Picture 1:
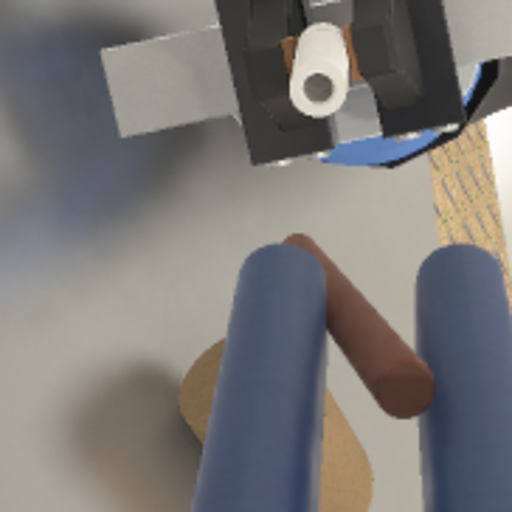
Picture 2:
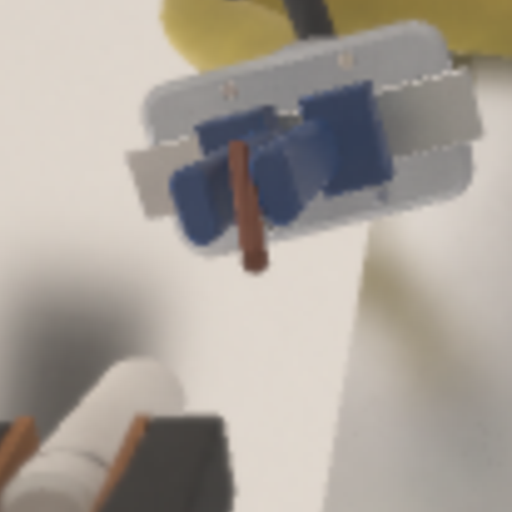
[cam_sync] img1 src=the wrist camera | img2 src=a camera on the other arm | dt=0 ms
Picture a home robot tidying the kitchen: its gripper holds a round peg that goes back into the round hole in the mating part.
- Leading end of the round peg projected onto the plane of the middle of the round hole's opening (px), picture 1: (317, 101)
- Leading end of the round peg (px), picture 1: (297, 252)
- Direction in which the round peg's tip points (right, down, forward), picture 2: [0.24, 0.43, -0.87]
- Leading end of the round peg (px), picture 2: (255, 262)
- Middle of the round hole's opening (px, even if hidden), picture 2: (142, 398)
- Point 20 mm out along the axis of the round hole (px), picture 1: (313, 124)

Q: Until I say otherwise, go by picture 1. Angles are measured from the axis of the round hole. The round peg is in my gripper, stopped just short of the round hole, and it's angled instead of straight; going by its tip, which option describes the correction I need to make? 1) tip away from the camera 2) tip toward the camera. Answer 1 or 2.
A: 2

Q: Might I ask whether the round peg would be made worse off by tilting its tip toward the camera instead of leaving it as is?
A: No
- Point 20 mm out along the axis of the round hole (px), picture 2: (187, 338)
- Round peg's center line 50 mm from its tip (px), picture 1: (374, 350)

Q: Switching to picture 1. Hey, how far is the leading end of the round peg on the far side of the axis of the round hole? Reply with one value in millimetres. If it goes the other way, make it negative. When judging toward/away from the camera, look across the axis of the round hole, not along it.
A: 2

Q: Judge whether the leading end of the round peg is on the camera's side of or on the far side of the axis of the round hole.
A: Far side
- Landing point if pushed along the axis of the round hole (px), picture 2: (150, 414)
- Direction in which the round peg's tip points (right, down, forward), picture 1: [-0.17, -0.15, 0.97]
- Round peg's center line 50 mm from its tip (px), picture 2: (241, 167)
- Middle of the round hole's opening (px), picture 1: (318, 89)

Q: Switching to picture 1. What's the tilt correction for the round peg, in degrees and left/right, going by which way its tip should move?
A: 8° right

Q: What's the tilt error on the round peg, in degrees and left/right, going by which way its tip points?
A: 8° left

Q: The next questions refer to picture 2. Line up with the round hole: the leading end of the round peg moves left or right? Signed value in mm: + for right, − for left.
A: -1

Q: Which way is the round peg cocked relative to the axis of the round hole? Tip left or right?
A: Right
